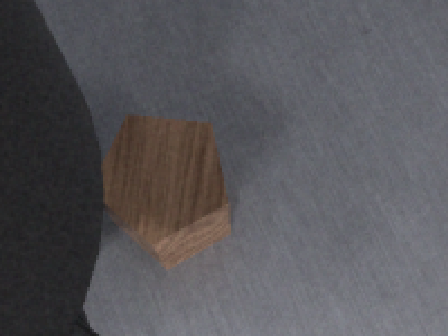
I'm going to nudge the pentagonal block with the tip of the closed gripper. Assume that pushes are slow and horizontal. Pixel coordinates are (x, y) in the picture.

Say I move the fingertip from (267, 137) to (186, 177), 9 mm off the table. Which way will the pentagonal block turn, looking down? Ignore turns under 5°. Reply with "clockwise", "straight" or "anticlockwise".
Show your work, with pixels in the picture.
In the picture, it goes mostly left.
The center of mass is at (168, 193). Projected to the push's height, it's at (171, 202).
The push's line passes above the center of mass.
Pushing left, above the center of mass, turns it counterclockwise.
Answer: anticlockwise
